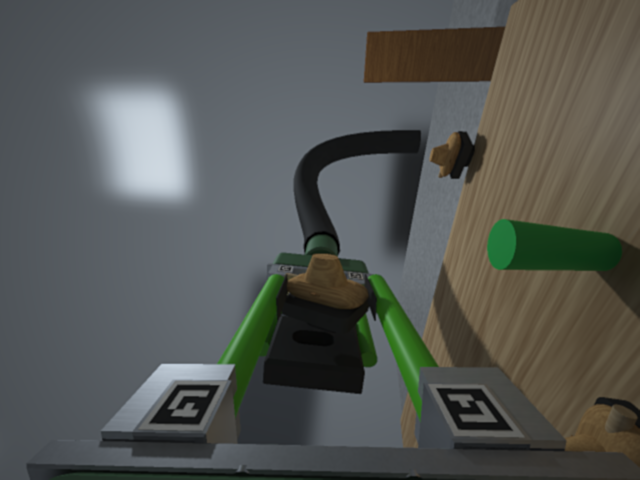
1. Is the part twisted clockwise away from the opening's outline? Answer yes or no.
Yes

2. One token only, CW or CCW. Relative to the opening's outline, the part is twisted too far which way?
CW

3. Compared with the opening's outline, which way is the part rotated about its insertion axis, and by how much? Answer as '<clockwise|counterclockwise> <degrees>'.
clockwise 30

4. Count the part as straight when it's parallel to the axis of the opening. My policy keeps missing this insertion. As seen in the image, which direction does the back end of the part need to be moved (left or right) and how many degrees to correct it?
Right, 6 degrees

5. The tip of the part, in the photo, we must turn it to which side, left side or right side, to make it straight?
left

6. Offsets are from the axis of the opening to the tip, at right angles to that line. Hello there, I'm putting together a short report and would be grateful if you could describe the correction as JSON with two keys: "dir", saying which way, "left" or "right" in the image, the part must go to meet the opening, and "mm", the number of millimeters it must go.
{"dir": "left", "mm": 7.4}

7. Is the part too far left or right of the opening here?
right

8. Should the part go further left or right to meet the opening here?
left

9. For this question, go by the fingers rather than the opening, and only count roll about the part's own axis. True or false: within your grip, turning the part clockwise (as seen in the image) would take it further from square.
True

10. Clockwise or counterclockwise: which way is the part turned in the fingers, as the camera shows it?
clockwise

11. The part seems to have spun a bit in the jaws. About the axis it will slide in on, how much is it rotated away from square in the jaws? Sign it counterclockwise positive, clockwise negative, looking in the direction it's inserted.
-30°
